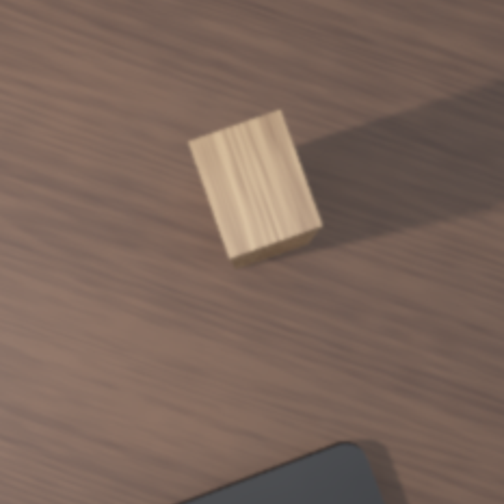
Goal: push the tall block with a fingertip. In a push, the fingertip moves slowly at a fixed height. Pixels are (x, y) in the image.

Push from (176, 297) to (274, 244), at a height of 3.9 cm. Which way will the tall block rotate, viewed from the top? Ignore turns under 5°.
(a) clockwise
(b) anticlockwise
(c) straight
b
